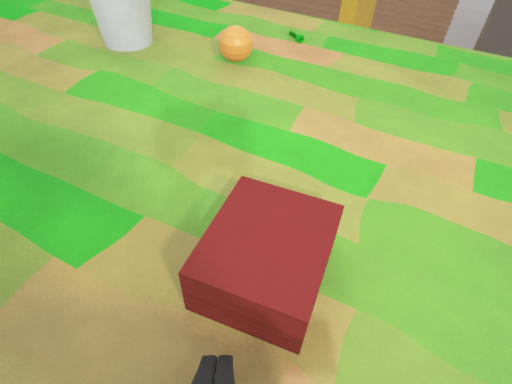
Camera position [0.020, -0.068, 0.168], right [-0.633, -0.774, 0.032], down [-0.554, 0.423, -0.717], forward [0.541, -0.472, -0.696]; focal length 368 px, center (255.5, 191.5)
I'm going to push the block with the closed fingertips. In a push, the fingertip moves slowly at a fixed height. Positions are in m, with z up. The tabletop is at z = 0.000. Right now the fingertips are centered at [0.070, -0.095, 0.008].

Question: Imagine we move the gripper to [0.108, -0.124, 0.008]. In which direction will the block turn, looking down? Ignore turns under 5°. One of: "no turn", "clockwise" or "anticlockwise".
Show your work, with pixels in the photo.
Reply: The push goes from [217, 374] to [221, 274].
In the photo, it goes mostly up.
The center of mass is at [267, 255]. Projected to the push's height, it's at [266, 264].
The push's line passes left of the center of mass.
Pushing up, left of the center of mass, turns it clockwise.
Answer: clockwise
